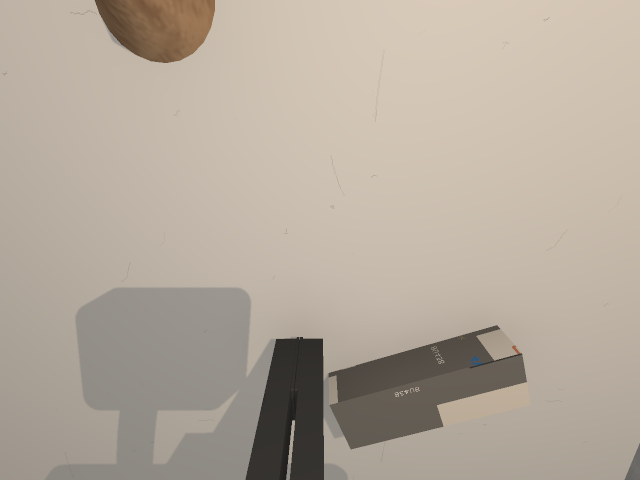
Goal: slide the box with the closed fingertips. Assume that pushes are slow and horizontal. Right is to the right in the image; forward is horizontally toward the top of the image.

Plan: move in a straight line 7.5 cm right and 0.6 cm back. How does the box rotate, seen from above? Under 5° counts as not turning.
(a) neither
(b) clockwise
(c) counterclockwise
b
